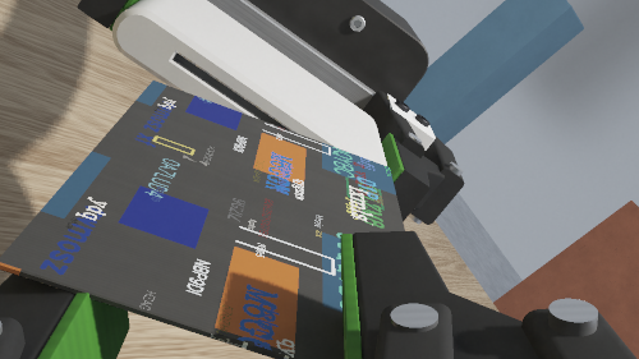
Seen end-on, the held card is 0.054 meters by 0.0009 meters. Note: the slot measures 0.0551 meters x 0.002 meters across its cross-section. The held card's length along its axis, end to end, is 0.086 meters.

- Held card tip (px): (273, 126)
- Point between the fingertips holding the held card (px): (233, 281)
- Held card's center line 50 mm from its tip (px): (255, 217)
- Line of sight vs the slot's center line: 17°
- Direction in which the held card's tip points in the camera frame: [-0.02, -0.34, 0.94]
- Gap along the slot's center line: 7 mm
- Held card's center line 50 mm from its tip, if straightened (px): (259, 217)
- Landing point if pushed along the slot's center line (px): (274, 117)

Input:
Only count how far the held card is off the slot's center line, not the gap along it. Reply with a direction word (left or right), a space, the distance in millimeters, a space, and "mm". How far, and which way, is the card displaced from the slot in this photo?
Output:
left 1 mm

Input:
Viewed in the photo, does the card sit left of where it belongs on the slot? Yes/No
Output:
Yes

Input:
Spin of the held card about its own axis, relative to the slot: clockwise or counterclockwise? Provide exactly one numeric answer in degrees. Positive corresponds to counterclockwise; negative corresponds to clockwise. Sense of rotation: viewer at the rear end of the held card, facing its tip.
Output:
+15

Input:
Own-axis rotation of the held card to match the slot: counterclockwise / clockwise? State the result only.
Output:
Clockwise

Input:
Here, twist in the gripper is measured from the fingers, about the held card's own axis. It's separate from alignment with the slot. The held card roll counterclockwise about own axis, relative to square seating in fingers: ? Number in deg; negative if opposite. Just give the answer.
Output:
-23

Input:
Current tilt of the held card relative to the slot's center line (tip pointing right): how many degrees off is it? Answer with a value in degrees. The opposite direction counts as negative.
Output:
+1

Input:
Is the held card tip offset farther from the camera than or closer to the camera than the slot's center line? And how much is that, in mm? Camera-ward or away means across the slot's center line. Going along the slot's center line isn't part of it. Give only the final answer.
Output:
Closer, 2 mm

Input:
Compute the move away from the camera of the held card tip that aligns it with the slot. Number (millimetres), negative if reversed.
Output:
+2

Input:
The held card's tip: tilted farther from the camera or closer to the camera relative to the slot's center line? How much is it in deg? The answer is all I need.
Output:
0°
